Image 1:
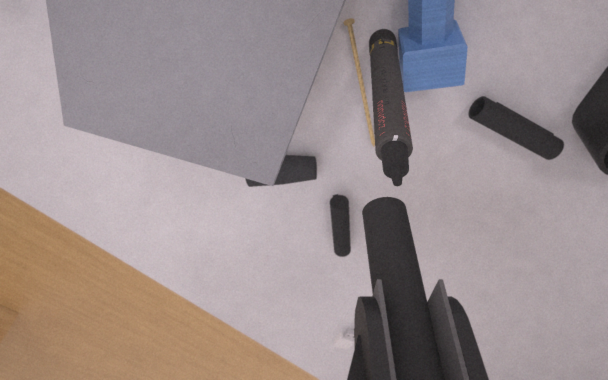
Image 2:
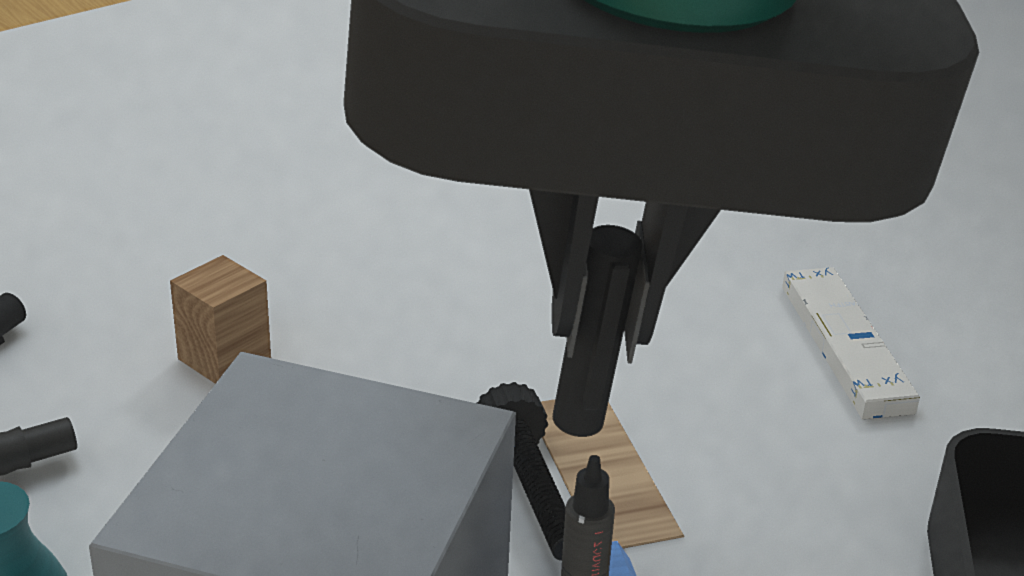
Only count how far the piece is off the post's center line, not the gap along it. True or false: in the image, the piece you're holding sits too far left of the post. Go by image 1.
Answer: True
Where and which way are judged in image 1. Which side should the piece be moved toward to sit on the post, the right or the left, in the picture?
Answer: right
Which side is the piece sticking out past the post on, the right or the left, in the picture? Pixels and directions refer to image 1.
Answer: left
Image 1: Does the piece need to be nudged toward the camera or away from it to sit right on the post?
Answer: Away from it
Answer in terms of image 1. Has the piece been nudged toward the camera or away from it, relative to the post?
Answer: Toward it
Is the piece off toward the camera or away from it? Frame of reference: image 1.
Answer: toward
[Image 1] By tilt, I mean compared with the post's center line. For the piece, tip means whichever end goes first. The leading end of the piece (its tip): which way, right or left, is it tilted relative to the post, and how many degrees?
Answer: Left, 5°
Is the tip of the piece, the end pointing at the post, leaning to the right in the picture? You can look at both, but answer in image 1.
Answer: No
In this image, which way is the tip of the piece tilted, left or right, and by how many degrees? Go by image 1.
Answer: Left, 5 degrees
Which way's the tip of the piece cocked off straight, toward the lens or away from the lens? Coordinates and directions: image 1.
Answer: Toward
